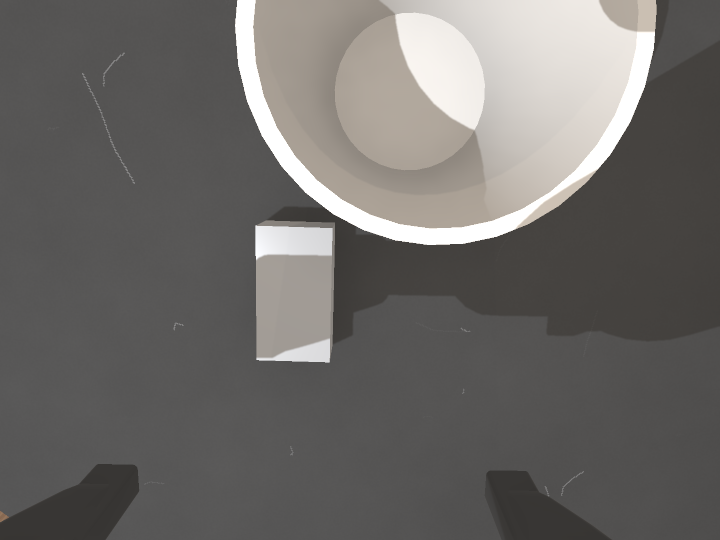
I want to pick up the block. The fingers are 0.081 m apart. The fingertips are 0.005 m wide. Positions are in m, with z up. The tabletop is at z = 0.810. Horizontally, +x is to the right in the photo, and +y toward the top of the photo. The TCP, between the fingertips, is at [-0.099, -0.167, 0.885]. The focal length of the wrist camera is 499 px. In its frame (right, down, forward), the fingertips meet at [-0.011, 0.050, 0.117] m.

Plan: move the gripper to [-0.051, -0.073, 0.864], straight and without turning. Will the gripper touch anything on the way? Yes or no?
Yes

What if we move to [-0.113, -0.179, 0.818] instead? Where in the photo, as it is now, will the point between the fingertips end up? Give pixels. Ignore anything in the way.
[290, 398]

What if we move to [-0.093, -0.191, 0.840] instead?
[343, 463]

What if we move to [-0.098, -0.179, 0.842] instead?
[327, 431]

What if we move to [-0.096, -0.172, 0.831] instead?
[334, 398]
